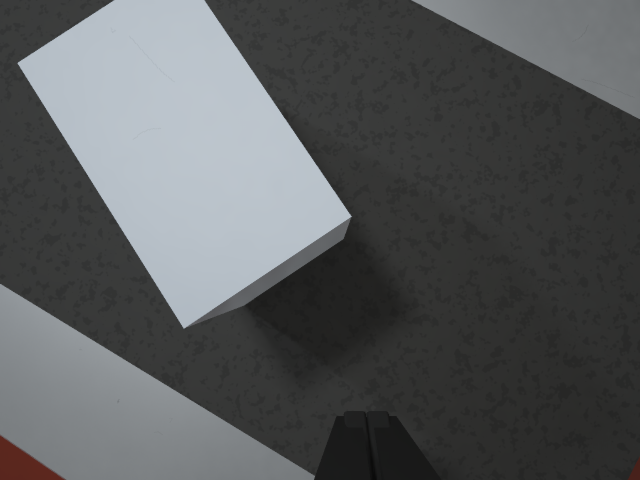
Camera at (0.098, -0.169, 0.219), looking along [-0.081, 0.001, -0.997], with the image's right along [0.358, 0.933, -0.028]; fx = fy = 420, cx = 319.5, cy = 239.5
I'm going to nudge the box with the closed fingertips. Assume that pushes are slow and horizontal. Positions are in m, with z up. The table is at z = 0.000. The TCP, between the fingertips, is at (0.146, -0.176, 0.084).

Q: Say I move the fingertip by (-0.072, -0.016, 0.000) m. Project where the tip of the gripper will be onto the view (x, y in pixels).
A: (239, 226)

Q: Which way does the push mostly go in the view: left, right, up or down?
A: up

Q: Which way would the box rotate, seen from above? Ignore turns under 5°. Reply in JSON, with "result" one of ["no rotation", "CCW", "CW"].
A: {"result": "no rotation"}

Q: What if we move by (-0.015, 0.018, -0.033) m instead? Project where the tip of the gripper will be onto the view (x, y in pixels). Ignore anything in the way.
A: (388, 340)
